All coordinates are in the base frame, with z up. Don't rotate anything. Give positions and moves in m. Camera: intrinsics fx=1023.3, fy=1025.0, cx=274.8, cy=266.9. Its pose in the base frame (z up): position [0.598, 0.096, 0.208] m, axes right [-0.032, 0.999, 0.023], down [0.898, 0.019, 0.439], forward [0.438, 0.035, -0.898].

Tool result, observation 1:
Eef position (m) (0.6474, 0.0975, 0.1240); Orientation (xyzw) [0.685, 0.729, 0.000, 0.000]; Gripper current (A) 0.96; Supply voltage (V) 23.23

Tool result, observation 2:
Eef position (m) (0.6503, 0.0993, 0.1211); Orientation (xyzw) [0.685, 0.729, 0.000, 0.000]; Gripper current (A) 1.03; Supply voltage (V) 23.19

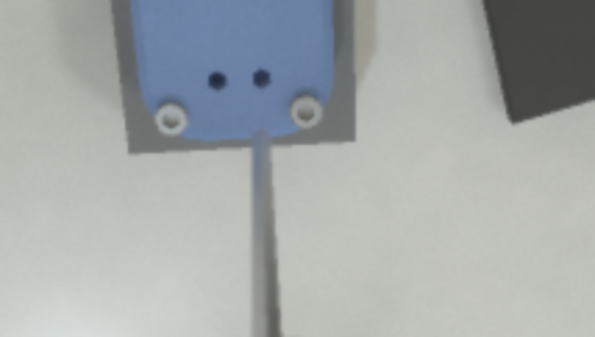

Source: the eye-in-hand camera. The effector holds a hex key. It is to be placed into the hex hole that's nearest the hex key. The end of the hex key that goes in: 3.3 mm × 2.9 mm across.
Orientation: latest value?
[0.685, 0.729, 0.000, 0.000]
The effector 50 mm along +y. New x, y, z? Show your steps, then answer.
Now at (0.6503, 0.0993, 0.1211)
Move by (0.0000, 0.0500, 0.0000)
x: 0.6503 + 0.0000 = 0.6503
y: 0.0993 + 0.0500 = 0.1493
z: 0.1211 + 0.0000 = 0.1211
Answer: (0.6503, 0.1493, 0.1211)
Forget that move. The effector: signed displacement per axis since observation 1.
(0.0029, 0.0018, -0.0029)
